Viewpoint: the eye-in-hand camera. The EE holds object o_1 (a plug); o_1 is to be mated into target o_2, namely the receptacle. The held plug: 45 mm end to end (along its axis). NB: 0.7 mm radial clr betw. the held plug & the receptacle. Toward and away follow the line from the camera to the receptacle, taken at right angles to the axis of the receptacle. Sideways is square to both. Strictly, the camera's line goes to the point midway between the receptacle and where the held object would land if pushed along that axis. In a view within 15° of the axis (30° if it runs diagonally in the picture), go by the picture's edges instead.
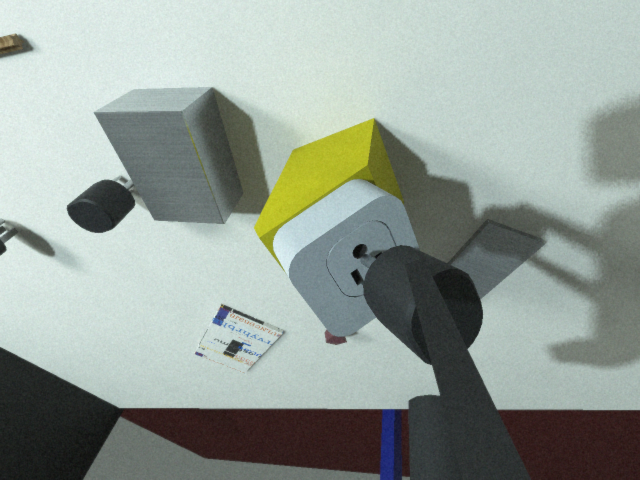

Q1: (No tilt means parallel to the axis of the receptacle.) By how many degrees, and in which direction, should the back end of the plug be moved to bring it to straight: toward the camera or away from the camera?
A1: 6°, away from the camera

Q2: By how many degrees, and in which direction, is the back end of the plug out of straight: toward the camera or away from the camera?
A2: 6°, toward the camera

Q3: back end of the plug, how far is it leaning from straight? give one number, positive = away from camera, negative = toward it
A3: -6°

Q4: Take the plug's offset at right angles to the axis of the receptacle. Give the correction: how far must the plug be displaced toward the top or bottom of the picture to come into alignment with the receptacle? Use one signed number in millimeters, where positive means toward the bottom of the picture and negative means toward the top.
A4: -0.7 mm

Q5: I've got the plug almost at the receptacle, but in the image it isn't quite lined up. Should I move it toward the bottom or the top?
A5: top

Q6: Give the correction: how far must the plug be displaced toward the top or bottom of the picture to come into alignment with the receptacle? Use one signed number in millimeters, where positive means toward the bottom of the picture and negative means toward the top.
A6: -0.7 mm

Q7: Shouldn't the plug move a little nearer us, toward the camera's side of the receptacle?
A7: Yes

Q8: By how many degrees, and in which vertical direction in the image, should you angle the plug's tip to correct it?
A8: 7° up

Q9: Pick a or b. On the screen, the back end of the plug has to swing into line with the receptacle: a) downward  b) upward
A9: a

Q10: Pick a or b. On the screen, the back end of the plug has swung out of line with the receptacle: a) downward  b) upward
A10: b
